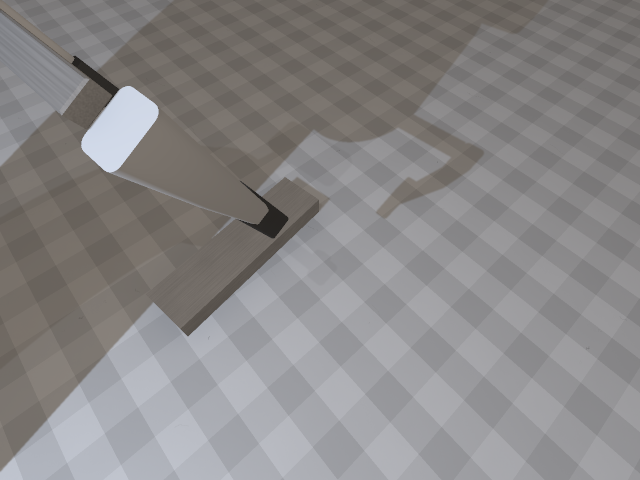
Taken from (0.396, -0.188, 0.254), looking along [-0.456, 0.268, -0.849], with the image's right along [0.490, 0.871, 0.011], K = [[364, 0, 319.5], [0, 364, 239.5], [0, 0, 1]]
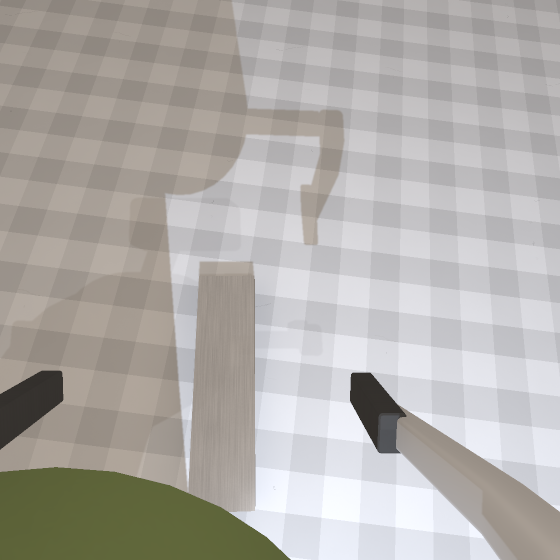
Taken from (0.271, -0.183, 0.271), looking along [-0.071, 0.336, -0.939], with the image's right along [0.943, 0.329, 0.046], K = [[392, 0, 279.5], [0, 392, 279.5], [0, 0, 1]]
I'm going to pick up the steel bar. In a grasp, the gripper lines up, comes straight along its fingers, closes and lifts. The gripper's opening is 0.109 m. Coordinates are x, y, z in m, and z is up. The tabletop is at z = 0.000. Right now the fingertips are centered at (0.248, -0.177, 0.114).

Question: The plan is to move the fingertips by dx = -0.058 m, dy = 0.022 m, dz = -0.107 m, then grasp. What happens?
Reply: A finger hits the steel bar on the way in.

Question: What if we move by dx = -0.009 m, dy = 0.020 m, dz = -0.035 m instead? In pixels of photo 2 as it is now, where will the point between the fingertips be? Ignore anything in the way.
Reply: (216, 345)

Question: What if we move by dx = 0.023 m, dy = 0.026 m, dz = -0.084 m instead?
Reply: (277, 369)

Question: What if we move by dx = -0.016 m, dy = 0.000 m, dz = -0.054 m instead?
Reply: (192, 384)

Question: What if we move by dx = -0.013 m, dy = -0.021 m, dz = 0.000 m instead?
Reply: (153, 430)

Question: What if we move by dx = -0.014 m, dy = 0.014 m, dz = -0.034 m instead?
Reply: (202, 354)

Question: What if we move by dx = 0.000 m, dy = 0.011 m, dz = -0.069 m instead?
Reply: (231, 378)

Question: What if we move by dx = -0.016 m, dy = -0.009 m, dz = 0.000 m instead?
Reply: (160, 394)

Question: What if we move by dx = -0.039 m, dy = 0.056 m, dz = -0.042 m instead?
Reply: (192, 268)
